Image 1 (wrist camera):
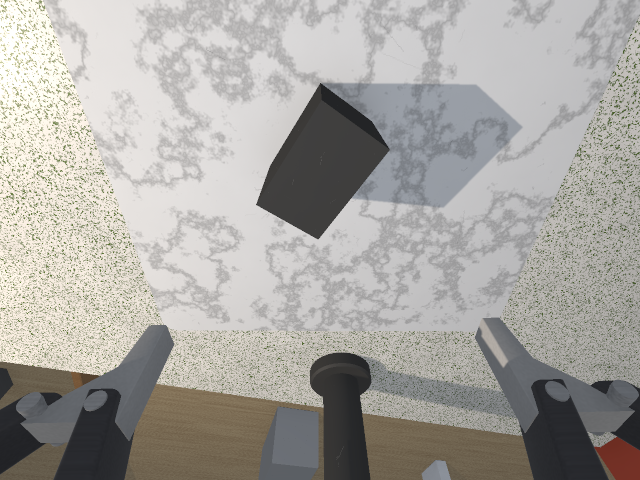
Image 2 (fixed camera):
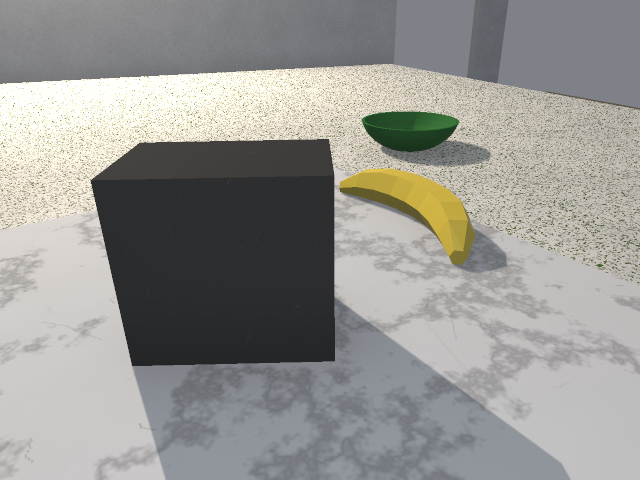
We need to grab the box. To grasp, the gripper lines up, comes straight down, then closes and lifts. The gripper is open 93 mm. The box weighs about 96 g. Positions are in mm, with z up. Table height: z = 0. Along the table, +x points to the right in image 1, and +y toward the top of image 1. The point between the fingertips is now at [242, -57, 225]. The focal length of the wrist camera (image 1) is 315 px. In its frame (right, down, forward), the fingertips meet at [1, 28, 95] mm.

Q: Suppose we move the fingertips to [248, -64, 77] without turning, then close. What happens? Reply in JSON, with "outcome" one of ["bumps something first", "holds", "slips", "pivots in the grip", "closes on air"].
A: {"outcome": "holds"}
